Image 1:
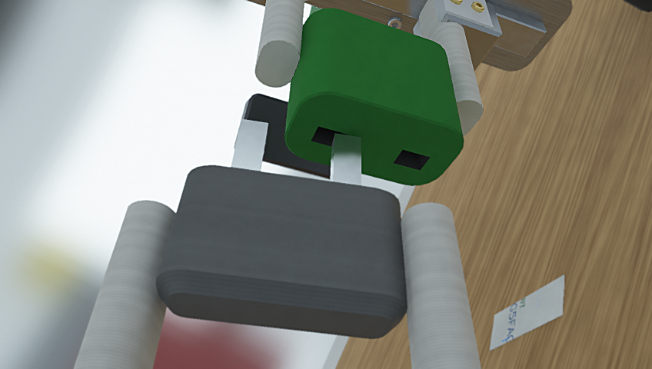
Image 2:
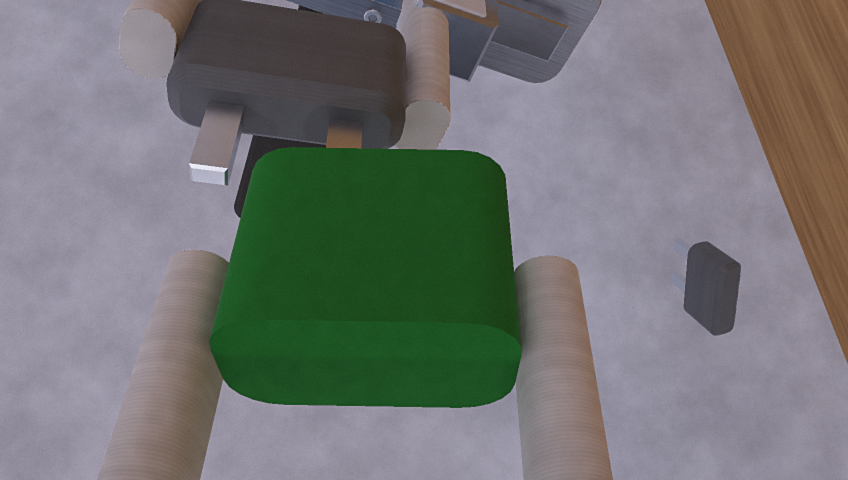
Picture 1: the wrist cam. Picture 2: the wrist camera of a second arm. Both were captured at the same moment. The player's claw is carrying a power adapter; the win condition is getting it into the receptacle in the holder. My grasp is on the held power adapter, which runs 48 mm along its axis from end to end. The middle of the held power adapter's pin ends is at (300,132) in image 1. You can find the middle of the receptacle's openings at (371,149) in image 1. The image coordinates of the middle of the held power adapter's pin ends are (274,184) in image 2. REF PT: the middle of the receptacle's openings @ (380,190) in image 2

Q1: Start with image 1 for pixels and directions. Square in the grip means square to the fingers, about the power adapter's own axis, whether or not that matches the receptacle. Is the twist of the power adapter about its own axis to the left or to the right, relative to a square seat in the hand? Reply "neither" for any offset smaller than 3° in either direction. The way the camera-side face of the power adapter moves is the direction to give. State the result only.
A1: Right
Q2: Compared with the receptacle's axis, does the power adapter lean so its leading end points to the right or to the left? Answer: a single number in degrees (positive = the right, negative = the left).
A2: 1
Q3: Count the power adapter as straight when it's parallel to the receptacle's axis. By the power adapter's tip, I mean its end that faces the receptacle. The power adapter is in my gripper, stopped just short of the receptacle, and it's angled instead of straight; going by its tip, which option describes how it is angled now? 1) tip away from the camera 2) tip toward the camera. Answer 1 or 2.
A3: 1
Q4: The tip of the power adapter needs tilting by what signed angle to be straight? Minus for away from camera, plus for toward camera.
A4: +2°
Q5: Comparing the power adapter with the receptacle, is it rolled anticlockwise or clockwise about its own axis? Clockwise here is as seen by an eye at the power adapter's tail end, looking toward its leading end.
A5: Anticlockwise
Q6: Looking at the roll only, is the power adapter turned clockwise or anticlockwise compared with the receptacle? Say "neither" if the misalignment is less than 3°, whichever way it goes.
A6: Anticlockwise
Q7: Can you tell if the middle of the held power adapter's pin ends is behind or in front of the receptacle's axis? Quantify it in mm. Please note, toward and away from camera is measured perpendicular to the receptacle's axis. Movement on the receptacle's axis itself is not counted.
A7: In front, 6 mm
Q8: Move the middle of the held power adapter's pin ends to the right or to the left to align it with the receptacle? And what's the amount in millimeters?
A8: Right, 17 mm
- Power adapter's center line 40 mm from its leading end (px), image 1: (285,279)
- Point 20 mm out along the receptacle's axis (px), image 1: (374,215)
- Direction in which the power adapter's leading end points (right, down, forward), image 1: [0.04, -0.75, 0.66]
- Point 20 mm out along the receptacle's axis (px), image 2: (386,115)
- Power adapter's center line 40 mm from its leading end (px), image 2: (299,54)
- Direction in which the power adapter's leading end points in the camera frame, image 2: [0.02, 0.74, -0.67]
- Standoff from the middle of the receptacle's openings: 1 mm
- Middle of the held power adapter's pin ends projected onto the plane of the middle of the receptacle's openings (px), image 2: (274,187)
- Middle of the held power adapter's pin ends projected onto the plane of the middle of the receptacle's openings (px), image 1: (300,131)
